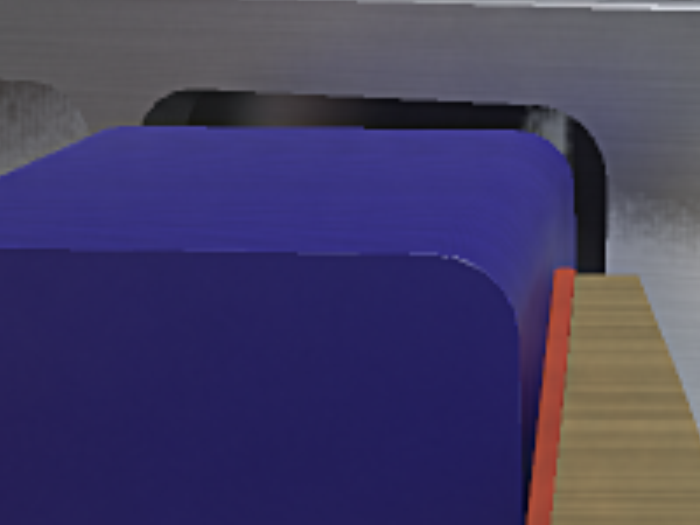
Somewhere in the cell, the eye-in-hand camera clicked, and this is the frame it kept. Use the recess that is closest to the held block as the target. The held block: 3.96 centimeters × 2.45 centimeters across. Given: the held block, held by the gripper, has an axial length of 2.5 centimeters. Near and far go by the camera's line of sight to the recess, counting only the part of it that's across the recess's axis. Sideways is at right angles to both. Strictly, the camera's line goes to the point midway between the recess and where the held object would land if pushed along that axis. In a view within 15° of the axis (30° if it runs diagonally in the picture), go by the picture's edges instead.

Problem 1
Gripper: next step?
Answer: Tilt the held block's back end 8° up in the image and 5° away from the camera, pivoting on its leading end. Then slide it straight in.
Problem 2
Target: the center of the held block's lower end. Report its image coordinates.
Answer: (326, 278)
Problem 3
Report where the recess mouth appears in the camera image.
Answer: (361, 256)
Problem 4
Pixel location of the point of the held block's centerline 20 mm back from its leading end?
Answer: (203, 416)
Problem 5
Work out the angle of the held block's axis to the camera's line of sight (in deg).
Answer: 30°
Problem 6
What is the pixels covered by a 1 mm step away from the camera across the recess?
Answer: 10.7
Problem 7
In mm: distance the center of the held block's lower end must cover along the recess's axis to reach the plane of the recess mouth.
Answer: 5.6 mm
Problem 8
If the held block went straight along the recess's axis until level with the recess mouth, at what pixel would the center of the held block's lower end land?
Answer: (359, 255)
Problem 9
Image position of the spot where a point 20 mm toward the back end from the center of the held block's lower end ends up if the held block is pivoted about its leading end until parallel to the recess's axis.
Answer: (156, 391)
